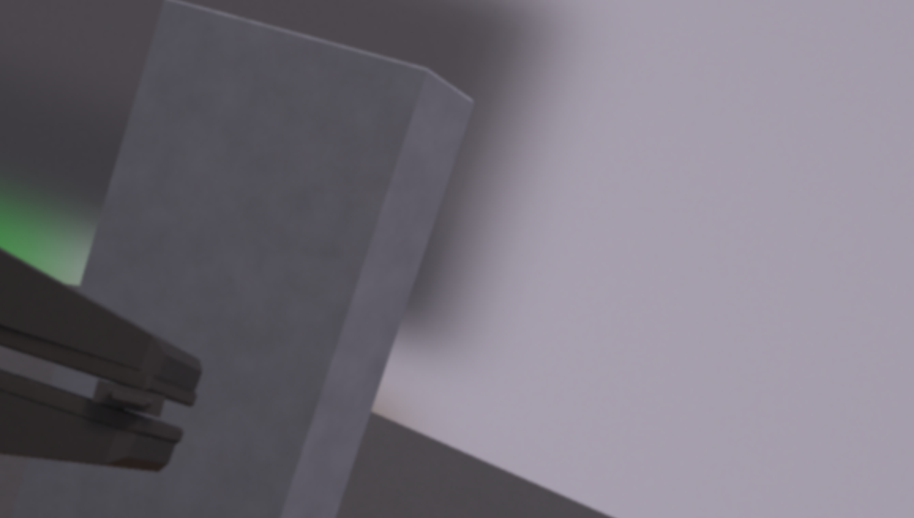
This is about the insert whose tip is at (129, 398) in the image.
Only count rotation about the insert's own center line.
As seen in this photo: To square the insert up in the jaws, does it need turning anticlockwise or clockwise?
clockwise

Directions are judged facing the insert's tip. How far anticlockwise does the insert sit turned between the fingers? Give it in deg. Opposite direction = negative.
4

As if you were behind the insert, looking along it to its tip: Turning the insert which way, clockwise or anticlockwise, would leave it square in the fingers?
anticlockwise
